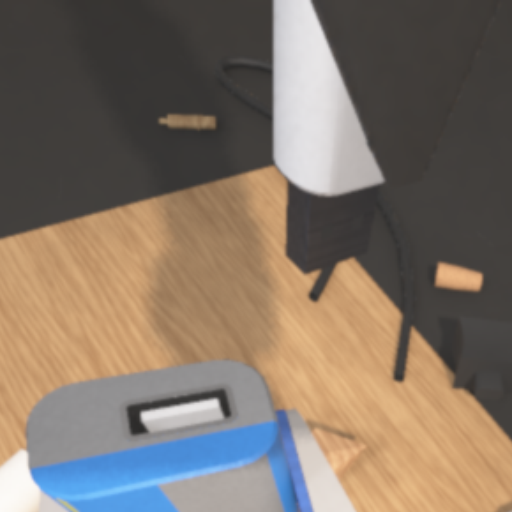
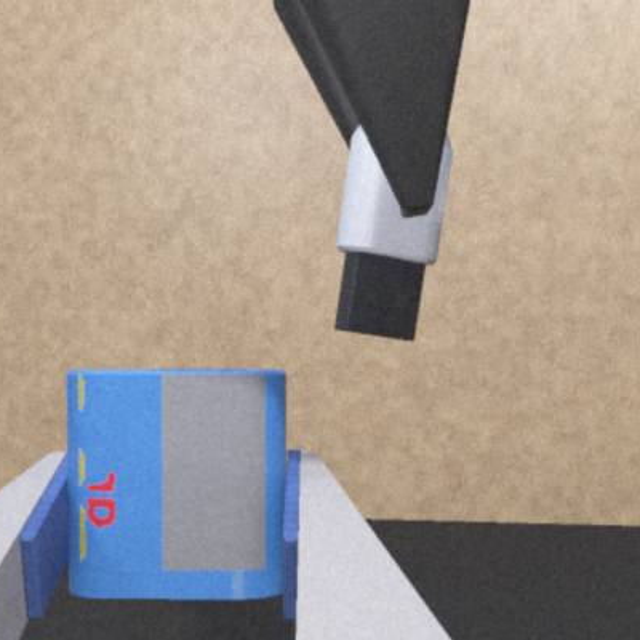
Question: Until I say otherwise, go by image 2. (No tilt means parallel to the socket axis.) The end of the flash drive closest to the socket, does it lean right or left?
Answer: It leans left.
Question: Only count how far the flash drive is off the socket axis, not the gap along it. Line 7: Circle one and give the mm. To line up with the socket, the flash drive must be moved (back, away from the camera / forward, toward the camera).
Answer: Forward, toward the camera, 18.5 mm
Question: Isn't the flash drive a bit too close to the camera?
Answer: No
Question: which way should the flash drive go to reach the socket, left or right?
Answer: left
